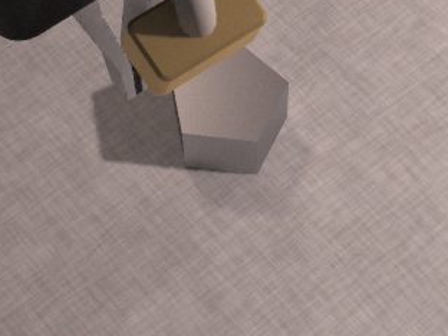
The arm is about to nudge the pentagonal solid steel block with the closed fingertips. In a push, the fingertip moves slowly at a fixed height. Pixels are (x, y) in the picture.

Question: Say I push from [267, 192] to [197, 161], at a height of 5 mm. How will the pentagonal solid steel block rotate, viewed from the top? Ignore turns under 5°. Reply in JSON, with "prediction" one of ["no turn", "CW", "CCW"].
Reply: {"prediction": "CW"}
